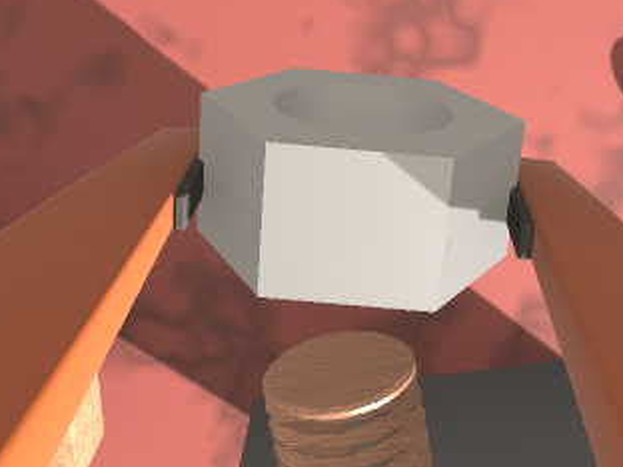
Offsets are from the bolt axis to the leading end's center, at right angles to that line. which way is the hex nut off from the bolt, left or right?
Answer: right

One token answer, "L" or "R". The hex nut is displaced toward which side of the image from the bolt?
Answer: R

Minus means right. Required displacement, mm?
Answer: 4.2 mm

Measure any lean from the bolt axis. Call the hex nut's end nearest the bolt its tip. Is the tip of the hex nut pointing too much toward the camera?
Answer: No

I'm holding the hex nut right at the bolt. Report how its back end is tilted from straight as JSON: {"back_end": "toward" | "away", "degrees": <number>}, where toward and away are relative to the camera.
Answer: {"back_end": "toward", "degrees": 2}

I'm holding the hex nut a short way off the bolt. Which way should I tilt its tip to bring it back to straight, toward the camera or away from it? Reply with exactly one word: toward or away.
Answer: toward

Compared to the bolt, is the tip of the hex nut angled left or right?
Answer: Left.
